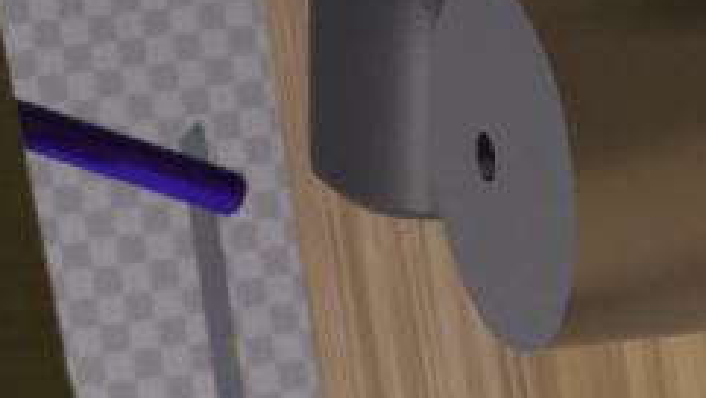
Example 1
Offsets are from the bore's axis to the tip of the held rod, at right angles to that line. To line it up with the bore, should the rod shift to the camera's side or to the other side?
the other side
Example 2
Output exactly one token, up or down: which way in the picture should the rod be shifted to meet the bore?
up
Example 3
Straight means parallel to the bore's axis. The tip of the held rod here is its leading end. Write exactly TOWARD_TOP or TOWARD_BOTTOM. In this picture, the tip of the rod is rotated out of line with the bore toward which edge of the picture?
TOWARD_BOTTOM
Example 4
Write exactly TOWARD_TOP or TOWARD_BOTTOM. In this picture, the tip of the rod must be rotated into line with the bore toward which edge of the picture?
TOWARD_TOP
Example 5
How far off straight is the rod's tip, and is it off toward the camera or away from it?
8°, away from the camera
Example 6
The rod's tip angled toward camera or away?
away
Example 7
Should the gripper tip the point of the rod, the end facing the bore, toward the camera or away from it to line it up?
Toward the camera
